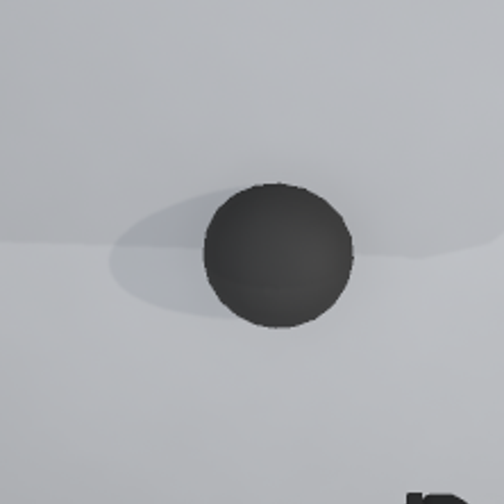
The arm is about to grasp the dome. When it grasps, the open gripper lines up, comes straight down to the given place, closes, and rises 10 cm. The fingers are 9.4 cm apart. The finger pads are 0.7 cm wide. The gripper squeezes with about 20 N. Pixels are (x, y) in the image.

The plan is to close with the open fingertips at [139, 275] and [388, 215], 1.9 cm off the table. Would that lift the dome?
No
